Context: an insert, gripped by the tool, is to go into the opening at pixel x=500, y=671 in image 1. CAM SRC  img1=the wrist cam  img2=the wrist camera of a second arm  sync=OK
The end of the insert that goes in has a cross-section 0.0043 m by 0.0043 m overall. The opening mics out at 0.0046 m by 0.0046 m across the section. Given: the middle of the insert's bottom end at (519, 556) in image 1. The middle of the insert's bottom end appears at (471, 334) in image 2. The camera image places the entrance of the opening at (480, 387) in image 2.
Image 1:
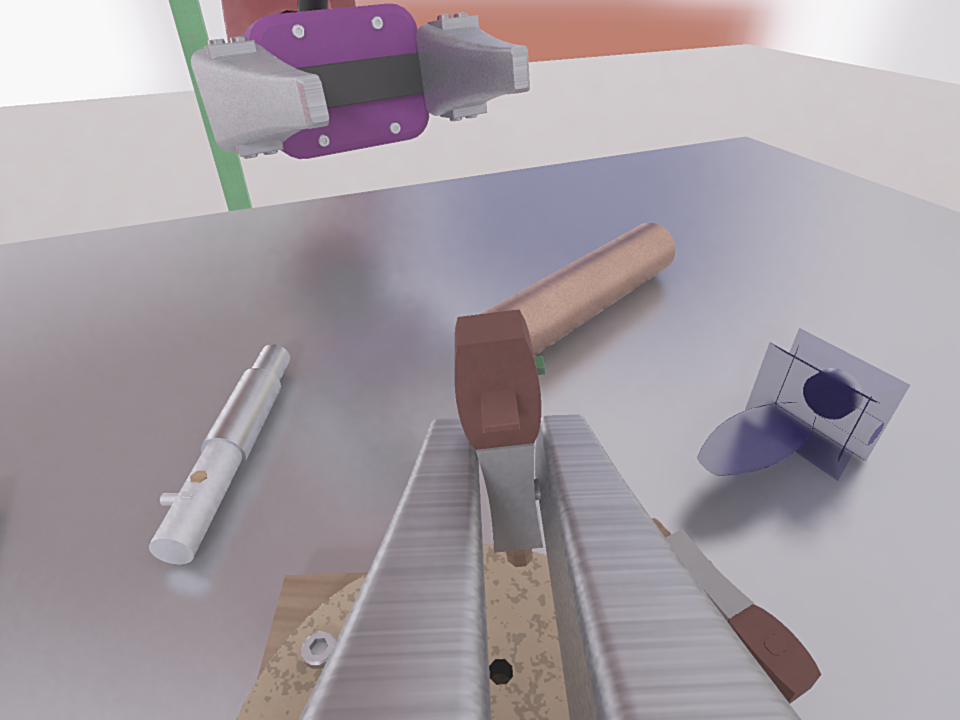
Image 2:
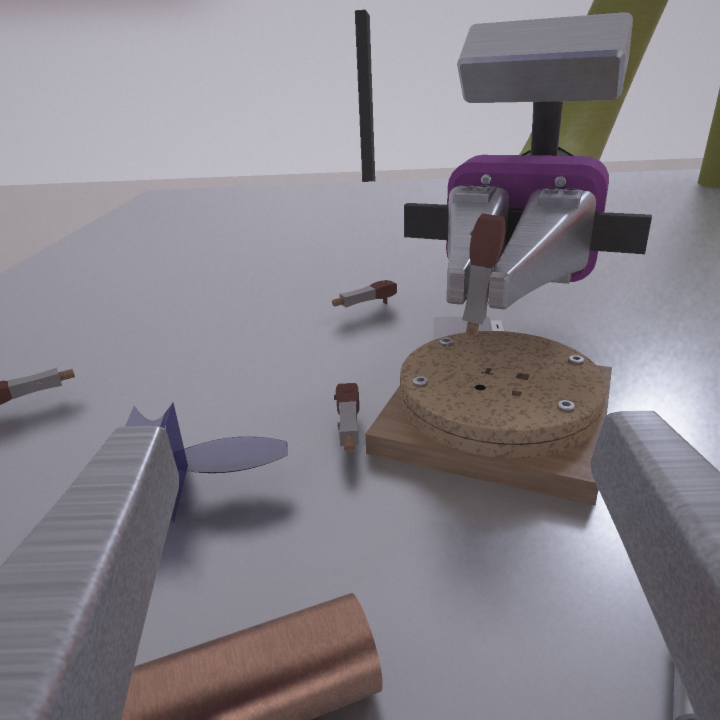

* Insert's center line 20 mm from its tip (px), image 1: (509, 475)
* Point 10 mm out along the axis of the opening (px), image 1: (501, 645)
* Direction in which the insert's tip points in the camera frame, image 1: [0.12, 0.80, 0.59]
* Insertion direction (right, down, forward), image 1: [0.01, 0.80, 0.60]
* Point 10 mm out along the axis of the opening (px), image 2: (481, 366)
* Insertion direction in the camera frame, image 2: [0.05, 0.88, 0.47]
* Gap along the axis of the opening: 27.1 mm
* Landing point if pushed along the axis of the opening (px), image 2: (468, 393)
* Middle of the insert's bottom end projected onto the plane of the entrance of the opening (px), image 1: (515, 637)

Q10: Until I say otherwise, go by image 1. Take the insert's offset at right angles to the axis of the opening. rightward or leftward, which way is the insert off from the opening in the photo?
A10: rightward

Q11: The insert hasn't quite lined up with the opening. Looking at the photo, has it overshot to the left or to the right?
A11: It has overshot to the right.

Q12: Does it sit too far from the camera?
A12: Yes.

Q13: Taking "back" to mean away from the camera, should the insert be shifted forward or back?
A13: forward

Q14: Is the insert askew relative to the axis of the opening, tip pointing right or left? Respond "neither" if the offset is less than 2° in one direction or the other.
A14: Right

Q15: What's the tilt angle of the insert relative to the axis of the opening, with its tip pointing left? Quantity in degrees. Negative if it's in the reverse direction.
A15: -6
